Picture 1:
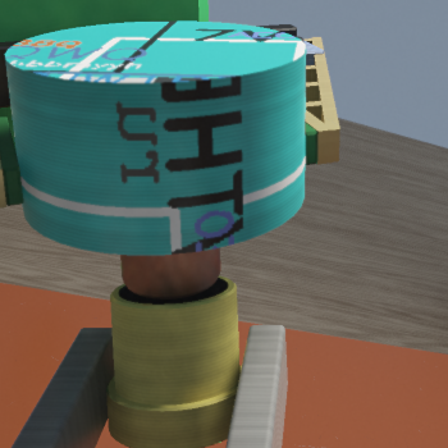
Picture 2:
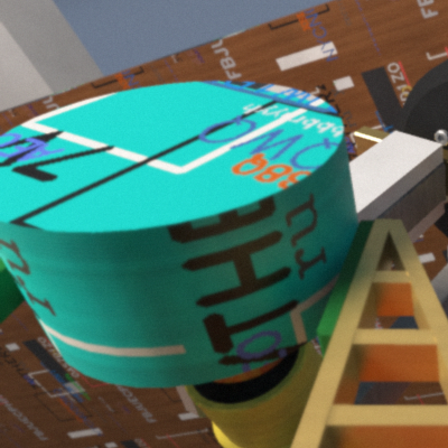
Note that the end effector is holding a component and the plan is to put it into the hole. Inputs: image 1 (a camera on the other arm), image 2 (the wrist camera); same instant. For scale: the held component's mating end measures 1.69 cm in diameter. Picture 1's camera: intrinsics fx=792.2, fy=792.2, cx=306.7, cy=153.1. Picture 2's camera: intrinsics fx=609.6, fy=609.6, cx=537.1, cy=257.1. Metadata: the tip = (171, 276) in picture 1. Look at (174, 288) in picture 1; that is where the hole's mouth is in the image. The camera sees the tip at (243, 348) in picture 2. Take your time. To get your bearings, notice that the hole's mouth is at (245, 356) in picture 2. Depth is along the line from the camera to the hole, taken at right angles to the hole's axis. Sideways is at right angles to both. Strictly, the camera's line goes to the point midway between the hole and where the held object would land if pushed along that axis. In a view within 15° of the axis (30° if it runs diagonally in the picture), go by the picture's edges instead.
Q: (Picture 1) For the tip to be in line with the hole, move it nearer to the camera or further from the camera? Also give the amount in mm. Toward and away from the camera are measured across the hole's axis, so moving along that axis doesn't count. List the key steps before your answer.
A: Picture 1: tip at (171, 276), hole at (174, 288)
Picture 2: tip at (243, 348), hole at (245, 356)
Let g be the gap along the axis, d the offset away from picture 1's camera, and s the offset to the right in picture 1
s ≈ -0.3 mm
In picture 1 it looks 2.1 mm out along the axis: 0.96 g + 0.26 d = 2.1
In picture 2 it looks 0.3 mm across the axis (right is positive): -0.81 d - 0.59 s = 0.3
Solving: g = 2.2 mm, d = -0.2 mm
So: 0.2 mm further

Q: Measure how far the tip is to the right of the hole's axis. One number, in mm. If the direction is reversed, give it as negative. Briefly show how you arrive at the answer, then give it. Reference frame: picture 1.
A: Tip at (171, 276), hole at (174, 288)
Gap along the axis ≈ 2.2 mm
Pushed straight in, it lands at (172, 288)
Its miss has a component of 1.5 px to the left
Scale that way ≈ 5.83 px/mm
Offset = 1.5 / 5.83 = 0.3 mm
So: -0.3

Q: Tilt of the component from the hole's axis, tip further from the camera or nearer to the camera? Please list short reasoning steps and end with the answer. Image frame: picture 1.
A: If it were straight, the component would be seen about 76° from end-on
It's seen about 62° from end-on
Its back end leans 76 - 62 = 14° nearer to the camera, so its tip points further from the camera
So: further
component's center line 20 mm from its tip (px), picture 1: (166, 168)
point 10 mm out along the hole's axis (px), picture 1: (171, 231)
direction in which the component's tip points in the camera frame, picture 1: [-0.01, 0.94, 0.33]
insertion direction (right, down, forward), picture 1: [0.03, 0.99, 0.11]
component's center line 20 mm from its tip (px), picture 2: (212, 258)
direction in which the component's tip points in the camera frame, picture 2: [-0.04, 0.81, 0.59]
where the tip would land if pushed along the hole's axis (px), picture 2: (247, 355)

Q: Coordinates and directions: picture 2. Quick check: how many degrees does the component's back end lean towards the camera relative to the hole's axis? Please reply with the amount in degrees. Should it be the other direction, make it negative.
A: -8
